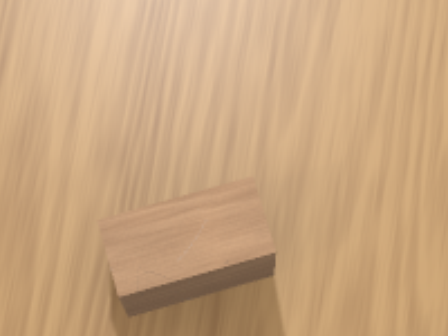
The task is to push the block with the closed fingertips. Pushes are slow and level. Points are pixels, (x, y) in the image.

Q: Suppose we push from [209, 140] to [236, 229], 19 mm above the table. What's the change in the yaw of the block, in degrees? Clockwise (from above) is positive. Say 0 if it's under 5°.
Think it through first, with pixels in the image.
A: In the image, it goes mostly down.
The center of mass is at [188, 248].
The push's line passes right of the center of mass.
Pushing down, right of the center of mass, turns it clockwise.
Answer: 33
